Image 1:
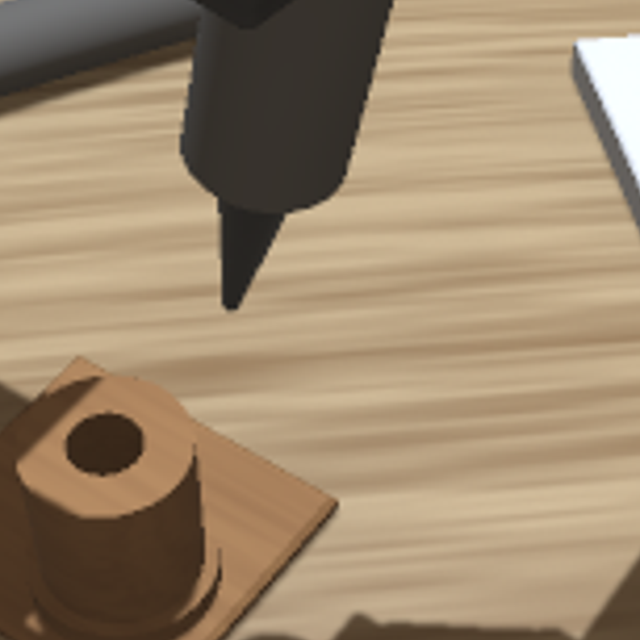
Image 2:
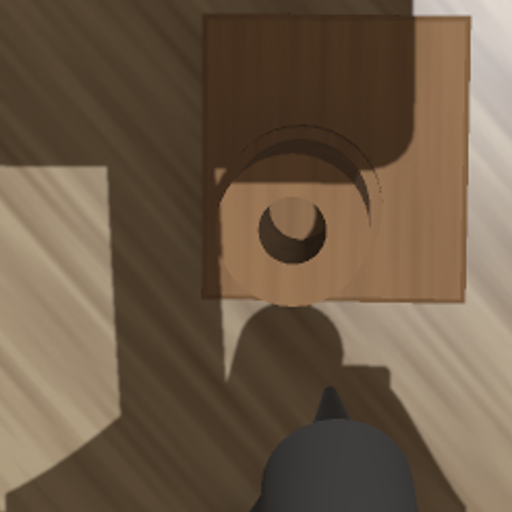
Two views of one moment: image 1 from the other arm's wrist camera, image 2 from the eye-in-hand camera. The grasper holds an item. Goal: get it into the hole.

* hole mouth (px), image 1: (104, 443)
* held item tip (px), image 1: (231, 305)
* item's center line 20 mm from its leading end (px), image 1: (258, 178)
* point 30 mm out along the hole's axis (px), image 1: (78, 276)
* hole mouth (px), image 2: (292, 230)
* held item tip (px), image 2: (330, 393)
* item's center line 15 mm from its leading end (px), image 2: (334, 449)
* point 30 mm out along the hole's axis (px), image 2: (278, 267)
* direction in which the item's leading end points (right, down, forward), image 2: [-0.01, -0.26, 0.96]
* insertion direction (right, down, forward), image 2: [0.05, -0.09, 0.99]
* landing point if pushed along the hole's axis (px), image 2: (336, 339)
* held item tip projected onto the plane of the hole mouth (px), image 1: (240, 468)

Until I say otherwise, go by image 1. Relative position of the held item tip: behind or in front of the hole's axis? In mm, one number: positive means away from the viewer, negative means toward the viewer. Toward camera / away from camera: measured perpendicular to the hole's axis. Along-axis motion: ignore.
-6

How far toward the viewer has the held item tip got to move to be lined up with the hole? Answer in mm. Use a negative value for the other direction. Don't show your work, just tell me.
-6

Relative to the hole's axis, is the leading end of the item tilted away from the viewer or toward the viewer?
away

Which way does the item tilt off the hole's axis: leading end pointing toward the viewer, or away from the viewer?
away

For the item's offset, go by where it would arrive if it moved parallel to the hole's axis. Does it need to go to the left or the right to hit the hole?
left
